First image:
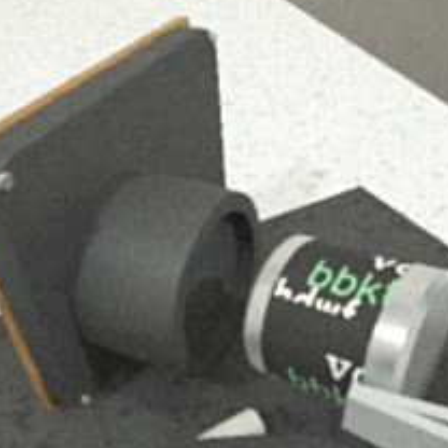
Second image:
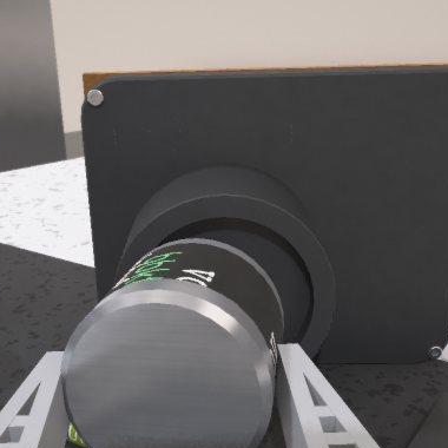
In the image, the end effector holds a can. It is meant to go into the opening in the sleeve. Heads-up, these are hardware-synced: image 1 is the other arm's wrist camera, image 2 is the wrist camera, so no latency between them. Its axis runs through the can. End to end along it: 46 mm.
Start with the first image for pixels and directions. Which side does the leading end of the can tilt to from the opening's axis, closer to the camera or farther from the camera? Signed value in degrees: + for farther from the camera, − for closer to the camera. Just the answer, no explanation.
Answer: 9.3
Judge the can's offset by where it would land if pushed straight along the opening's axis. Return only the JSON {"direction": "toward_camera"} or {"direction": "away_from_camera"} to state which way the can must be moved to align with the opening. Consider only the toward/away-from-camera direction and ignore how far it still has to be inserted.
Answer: {"direction": "away_from_camera"}
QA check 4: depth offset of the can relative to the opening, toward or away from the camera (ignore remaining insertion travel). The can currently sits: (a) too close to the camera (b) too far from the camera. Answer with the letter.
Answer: a
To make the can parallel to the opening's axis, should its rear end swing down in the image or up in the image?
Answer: up
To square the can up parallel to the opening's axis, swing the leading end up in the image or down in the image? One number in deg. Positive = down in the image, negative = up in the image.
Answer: 2.2
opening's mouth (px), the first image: (222, 287)
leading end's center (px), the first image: (279, 303)
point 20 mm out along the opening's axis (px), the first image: (276, 302)
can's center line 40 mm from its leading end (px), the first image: (405, 344)
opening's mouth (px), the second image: (223, 304)
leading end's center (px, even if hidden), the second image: (199, 319)
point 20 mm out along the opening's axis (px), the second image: (224, 334)
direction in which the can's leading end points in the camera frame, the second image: [0.18, -0.37, 0.91]
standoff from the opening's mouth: 23.6 mm
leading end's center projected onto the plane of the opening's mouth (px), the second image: (201, 285)
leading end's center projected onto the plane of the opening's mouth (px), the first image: (212, 284)
